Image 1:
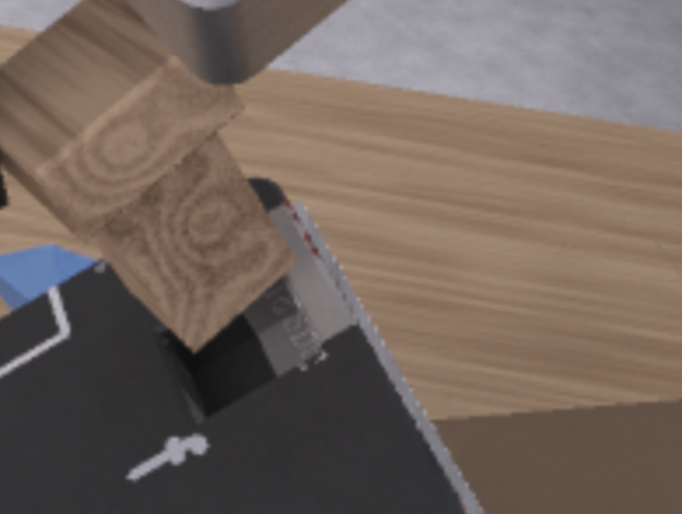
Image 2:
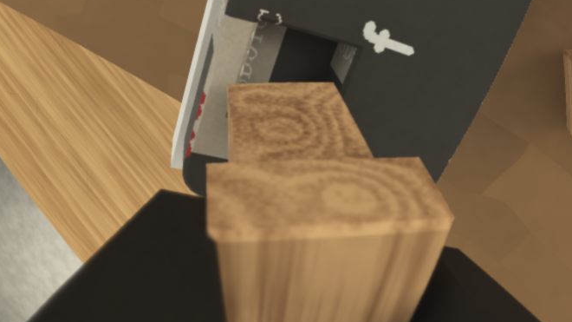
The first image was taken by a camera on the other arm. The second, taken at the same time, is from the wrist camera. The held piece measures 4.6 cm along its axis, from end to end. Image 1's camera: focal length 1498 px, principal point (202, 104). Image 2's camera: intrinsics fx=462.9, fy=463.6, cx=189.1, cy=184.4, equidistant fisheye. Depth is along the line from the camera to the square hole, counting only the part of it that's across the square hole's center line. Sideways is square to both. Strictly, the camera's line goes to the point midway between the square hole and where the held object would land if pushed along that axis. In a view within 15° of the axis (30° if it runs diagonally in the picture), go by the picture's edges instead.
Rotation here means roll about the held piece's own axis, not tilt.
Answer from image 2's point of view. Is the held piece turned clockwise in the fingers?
No
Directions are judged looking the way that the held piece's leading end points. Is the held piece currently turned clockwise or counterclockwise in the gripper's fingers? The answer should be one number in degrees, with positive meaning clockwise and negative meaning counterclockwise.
-17
